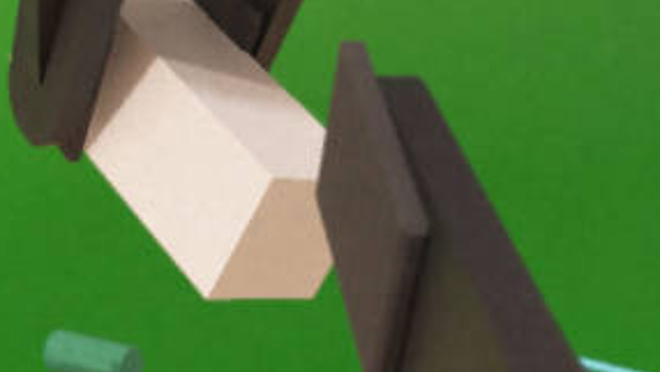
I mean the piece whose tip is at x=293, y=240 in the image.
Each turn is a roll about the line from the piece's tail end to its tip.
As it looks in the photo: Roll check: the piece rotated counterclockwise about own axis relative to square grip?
No

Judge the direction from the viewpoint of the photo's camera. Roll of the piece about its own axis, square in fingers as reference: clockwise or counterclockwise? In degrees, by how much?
13° clockwise
